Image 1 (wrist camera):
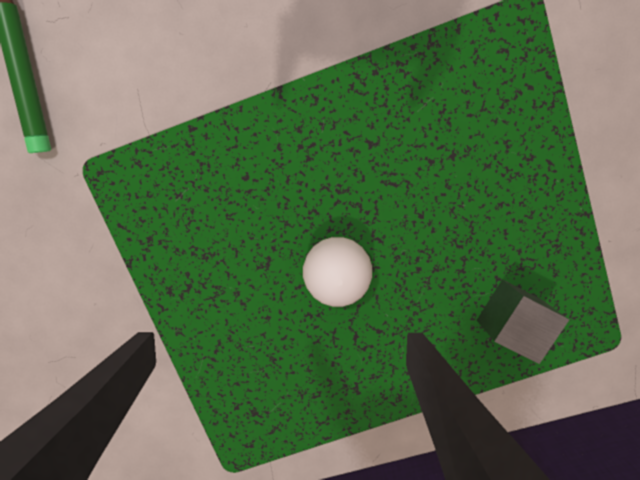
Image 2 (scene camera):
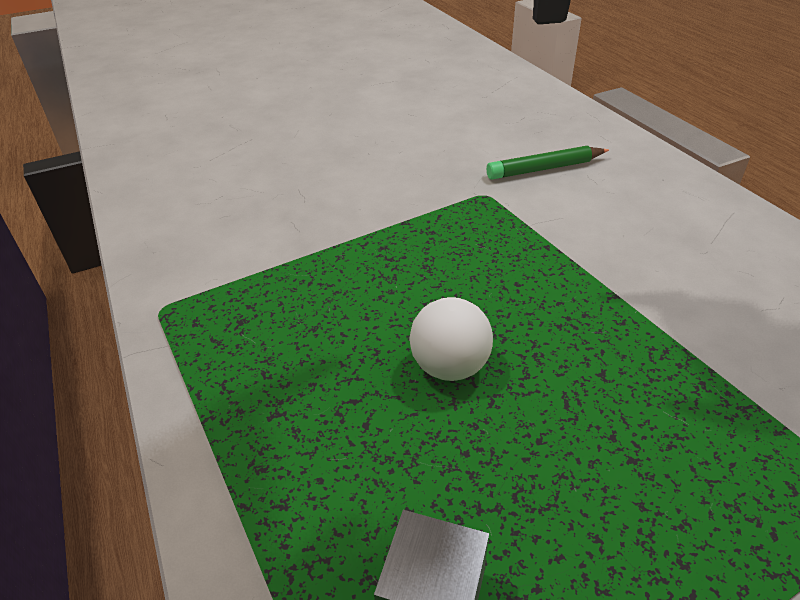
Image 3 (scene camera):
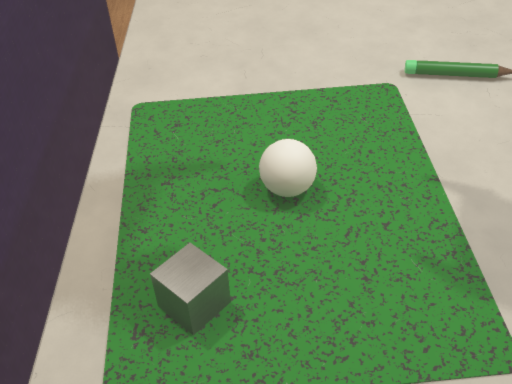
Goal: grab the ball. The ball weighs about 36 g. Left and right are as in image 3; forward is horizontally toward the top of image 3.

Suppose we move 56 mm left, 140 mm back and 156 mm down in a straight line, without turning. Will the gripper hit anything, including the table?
No.
